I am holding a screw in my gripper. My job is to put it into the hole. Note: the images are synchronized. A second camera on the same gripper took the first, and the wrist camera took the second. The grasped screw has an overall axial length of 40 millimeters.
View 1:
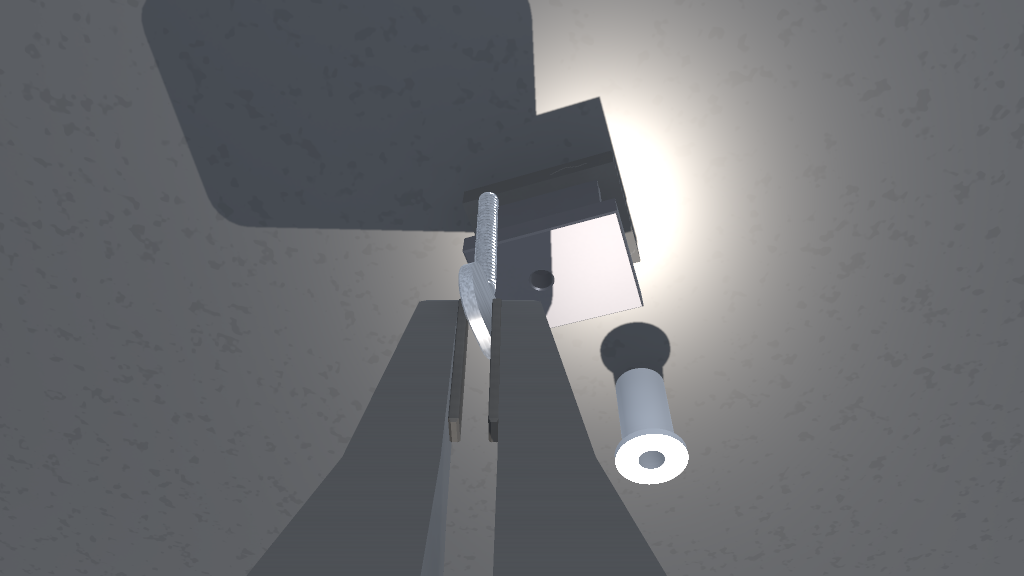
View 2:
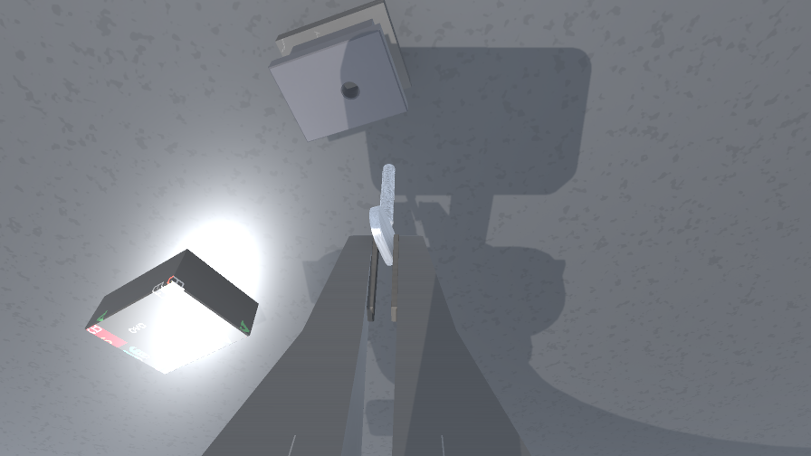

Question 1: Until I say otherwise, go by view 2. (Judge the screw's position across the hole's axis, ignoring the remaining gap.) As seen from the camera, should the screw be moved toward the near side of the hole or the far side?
near

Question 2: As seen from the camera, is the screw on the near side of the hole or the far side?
far

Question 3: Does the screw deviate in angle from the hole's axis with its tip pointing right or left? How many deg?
Right, 2 degrees

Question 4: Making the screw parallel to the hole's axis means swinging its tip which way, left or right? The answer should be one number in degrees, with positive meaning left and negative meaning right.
2

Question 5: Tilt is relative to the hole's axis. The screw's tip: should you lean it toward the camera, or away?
toward

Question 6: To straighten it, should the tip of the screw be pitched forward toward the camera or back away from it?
The tip should be pitched forward toward the camera.
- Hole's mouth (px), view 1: (541, 280)
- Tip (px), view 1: (488, 199)
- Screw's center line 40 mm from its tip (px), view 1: (481, 335)
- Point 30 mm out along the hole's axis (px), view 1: (542, 370)
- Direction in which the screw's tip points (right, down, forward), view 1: [0.00, -0.61, 0.79]
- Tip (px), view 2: (389, 168)
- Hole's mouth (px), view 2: (350, 90)
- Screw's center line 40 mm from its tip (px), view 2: (384, 250)
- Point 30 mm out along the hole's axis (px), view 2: (342, 142)
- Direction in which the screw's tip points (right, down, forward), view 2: [0.00, -0.61, 0.79]
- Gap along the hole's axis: 6.6 mm
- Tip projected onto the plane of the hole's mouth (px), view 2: (389, 157)
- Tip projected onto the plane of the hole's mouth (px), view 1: (490, 184)
